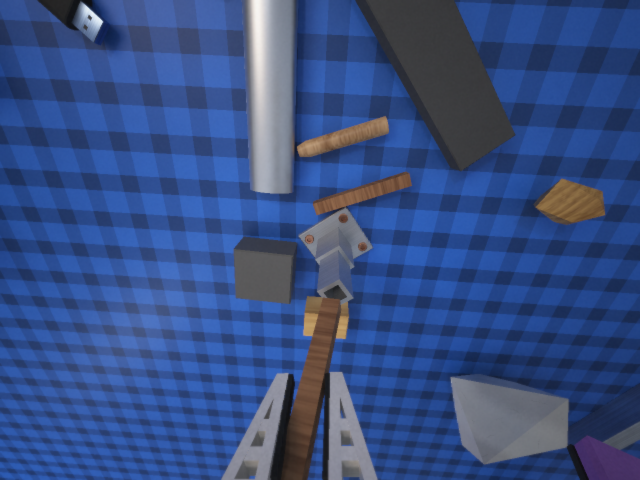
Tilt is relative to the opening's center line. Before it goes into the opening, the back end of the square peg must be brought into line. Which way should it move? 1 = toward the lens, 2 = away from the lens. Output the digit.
1
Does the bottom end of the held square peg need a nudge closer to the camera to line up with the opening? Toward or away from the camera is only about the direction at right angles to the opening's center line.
yes
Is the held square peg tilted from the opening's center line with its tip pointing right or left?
right
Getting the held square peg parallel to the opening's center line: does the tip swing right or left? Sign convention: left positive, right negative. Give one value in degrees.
11.3
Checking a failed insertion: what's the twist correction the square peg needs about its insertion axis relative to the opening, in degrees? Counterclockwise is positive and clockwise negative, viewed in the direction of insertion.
28.9°
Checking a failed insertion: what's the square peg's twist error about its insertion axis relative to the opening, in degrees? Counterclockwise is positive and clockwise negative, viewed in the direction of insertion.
-28.9°
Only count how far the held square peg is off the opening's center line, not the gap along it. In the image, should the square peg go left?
No
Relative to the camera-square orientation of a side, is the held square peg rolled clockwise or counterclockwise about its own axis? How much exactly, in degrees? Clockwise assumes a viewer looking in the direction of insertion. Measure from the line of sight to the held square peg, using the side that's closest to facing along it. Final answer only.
13.7 deg counterclockwise
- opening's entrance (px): (335, 294)
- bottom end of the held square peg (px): (332, 303)
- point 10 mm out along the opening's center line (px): (335, 309)
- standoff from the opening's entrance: 4.6 mm
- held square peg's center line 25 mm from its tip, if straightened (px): (332, 348)
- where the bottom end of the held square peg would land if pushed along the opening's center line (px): (332, 297)
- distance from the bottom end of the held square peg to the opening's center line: 2.0 mm
